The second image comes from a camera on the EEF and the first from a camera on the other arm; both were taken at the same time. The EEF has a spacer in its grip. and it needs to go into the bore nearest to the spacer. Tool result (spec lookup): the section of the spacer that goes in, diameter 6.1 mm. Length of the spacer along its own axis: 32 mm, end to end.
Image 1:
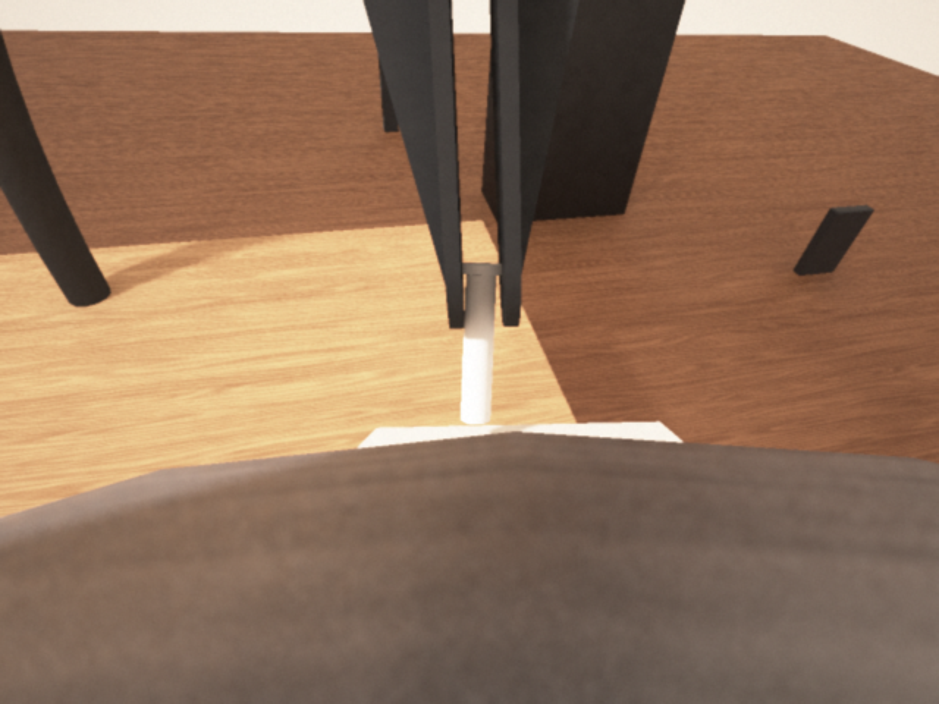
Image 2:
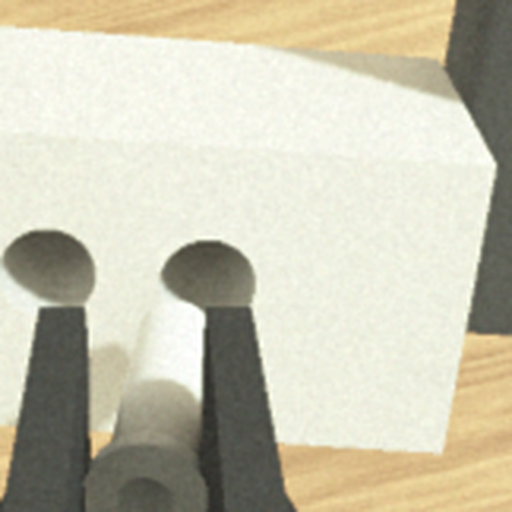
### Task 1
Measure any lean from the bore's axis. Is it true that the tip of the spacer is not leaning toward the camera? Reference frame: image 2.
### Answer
Yes
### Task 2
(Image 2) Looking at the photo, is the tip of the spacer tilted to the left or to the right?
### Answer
To the right.
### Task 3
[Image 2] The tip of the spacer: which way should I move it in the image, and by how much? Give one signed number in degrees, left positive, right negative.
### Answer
4°
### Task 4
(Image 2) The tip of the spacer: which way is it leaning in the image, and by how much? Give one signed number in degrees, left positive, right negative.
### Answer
-4°
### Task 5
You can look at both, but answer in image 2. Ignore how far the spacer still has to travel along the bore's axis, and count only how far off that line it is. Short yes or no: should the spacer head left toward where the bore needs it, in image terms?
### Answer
No
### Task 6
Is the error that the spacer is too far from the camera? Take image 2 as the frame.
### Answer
Yes
